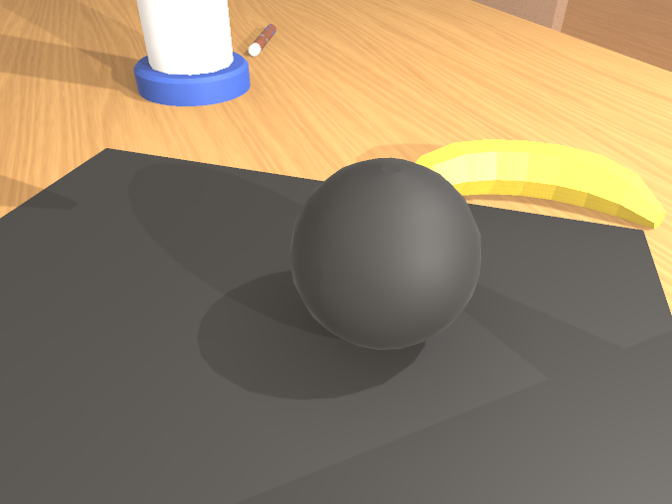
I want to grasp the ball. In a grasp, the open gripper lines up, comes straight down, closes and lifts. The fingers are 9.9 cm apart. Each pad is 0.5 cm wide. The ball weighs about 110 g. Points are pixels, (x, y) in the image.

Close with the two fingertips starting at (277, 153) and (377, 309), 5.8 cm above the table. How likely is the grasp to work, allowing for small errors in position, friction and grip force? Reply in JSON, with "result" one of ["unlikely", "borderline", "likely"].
{"result": "unlikely"}
